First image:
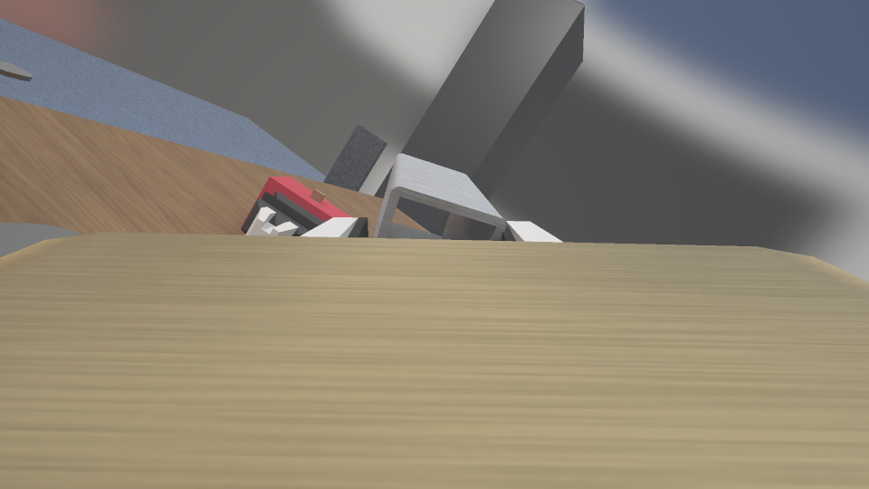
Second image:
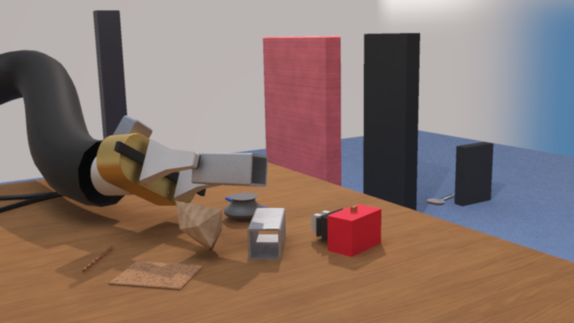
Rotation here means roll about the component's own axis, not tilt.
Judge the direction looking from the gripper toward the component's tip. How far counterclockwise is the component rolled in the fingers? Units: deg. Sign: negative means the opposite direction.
-17
